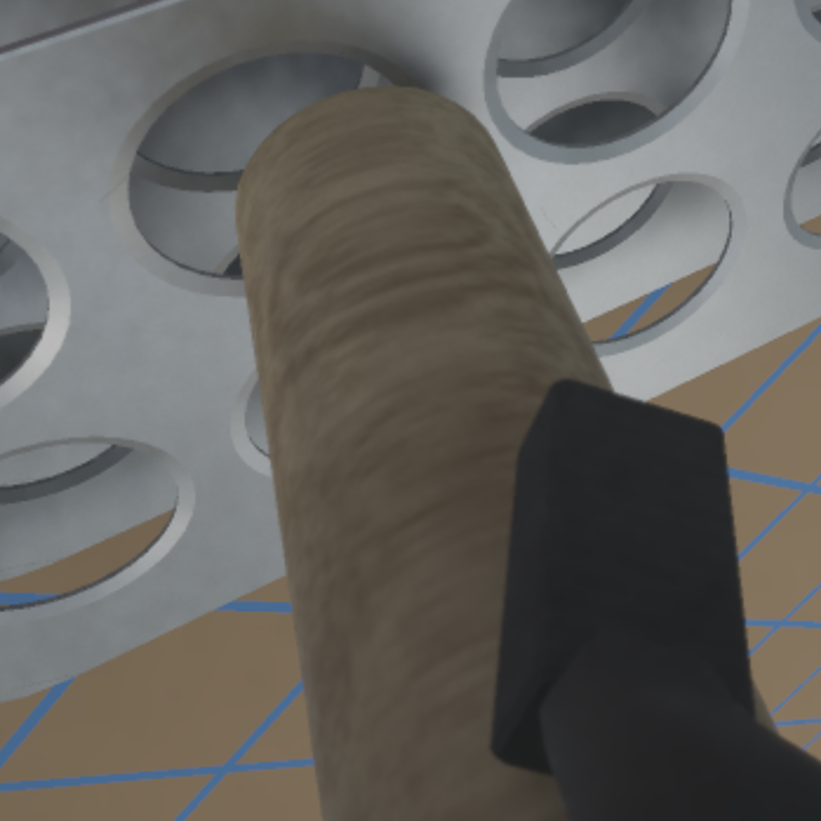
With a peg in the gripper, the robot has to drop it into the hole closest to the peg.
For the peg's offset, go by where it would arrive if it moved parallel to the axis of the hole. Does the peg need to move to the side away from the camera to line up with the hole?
No
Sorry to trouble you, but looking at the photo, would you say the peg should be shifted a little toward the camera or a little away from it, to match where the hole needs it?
toward
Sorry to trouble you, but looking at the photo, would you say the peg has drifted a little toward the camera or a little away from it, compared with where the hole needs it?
away
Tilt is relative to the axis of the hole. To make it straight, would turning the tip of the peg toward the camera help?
Yes
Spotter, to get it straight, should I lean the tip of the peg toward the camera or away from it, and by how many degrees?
Toward the camera, 8.1°
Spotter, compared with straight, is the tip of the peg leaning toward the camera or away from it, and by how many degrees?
Away from the camera, 8.1°
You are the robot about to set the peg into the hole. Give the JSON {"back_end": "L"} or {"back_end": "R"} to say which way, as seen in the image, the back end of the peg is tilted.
{"back_end": "L"}
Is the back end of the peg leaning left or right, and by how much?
Left, 5.9°
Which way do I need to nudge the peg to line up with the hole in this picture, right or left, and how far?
Left, 7.9 mm
